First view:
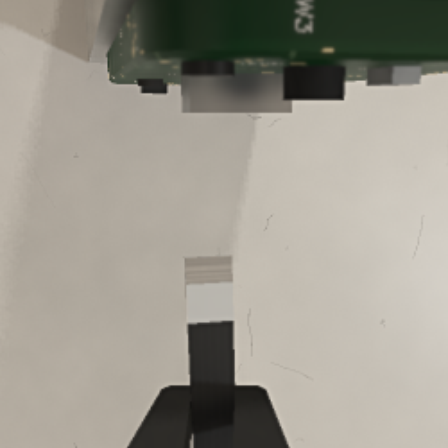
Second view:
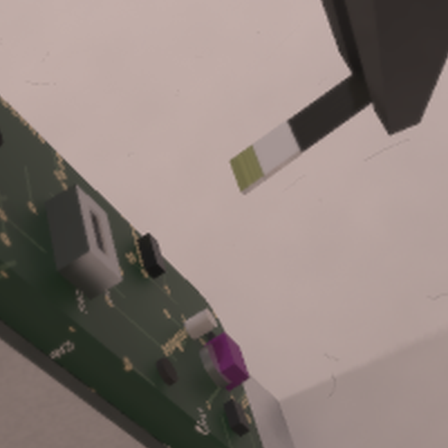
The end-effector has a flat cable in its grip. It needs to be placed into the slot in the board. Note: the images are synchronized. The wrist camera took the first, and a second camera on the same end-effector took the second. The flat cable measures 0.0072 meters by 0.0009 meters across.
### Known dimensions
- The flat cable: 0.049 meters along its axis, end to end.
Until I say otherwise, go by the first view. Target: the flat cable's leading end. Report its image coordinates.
[208, 256]
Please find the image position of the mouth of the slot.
[235, 112]
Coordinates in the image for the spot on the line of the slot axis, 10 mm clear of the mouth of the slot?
[236, 185]
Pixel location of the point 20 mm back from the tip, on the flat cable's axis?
[212, 383]
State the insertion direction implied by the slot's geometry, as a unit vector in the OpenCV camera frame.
[0.00, -0.94, -0.35]
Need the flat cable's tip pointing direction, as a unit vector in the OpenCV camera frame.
[-0.02, -0.97, -0.26]
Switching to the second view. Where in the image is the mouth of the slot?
[98, 231]
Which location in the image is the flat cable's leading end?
[236, 177]
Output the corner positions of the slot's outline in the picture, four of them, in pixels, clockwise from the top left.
[89, 207], [98, 215], [107, 255], [98, 247]
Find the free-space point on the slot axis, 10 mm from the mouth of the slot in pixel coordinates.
[160, 193]
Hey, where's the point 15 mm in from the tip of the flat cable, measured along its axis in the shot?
[323, 115]
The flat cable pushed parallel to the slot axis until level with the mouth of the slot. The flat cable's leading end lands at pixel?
[108, 256]
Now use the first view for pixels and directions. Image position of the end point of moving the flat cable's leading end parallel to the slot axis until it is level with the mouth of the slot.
[205, 112]
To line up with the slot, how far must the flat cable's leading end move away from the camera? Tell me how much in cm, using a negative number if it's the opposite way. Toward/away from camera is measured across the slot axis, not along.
-0.06
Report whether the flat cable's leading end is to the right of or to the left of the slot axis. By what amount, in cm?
left, 0.43 cm
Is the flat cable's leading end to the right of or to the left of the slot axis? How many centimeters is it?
left, 0.43 cm
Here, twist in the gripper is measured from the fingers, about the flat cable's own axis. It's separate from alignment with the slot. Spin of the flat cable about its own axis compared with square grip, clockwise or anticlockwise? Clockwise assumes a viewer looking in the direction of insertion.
clockwise
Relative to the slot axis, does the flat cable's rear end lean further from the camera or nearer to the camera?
nearer
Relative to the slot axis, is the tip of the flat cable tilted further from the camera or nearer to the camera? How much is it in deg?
further, 5.4°
